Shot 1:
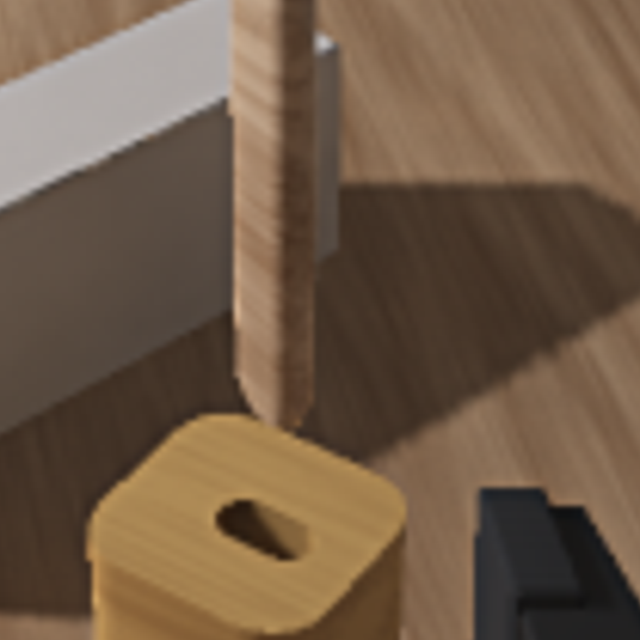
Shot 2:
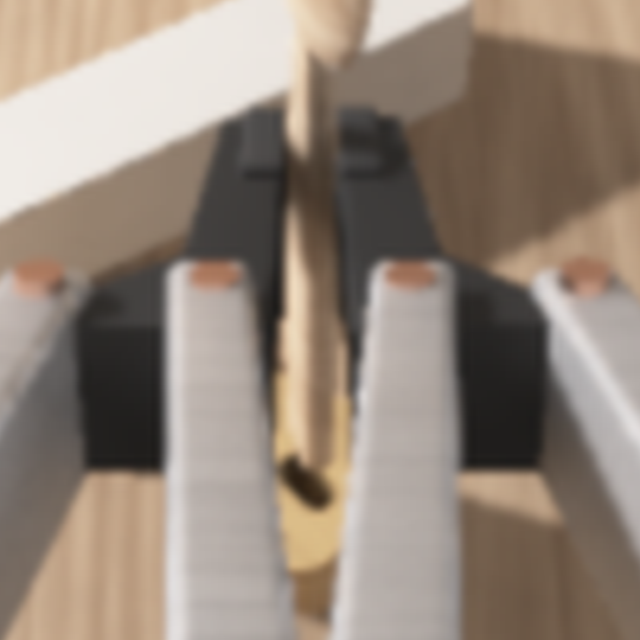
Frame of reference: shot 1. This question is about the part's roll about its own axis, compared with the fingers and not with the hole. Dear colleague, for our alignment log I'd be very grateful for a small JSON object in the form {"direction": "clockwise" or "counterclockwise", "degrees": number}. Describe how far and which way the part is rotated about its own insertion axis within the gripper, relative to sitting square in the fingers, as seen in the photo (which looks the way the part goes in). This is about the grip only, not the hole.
{"direction": "counterclockwise", "degrees": 20}

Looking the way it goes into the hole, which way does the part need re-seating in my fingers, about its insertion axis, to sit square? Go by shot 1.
Clockwise

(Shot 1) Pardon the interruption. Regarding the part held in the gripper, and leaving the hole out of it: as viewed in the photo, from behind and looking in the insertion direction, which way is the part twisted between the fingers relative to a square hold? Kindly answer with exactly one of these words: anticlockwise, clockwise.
anticlockwise

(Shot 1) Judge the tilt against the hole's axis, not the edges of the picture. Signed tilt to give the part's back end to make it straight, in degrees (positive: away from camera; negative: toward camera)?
-6°

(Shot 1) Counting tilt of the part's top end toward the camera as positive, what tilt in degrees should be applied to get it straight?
6°

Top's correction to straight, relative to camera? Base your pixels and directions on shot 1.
6° toward the camera.

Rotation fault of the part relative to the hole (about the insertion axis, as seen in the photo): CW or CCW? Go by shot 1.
CW

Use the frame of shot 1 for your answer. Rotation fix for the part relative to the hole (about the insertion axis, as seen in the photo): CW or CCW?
CCW

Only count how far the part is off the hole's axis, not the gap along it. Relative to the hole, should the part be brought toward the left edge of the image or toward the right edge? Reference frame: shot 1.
It should be brought toward the left edge.
